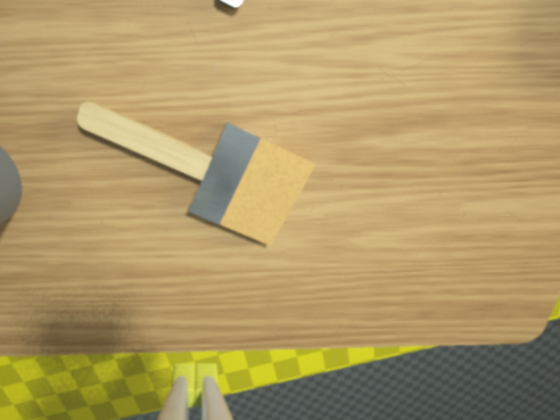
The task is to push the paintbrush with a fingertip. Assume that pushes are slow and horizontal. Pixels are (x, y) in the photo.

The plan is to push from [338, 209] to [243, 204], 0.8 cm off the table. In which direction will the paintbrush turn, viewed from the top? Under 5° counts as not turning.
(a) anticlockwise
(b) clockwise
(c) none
b

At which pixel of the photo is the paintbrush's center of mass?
[218, 172]

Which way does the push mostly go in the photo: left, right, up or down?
left
